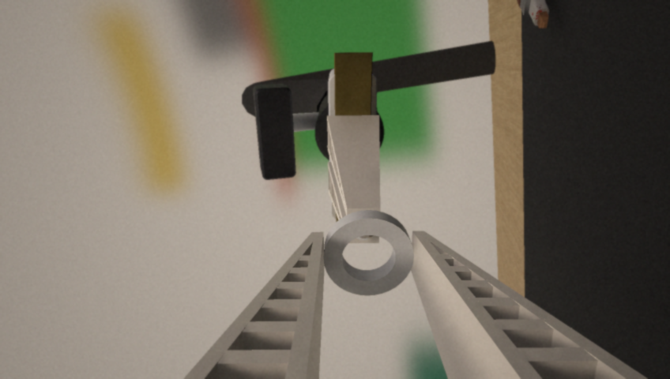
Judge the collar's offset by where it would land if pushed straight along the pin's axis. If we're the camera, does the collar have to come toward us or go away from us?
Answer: away from us
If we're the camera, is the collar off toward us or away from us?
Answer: toward us
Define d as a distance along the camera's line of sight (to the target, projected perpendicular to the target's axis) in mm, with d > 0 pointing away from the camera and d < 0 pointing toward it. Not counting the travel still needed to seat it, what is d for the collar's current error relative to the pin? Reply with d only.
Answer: -6.7
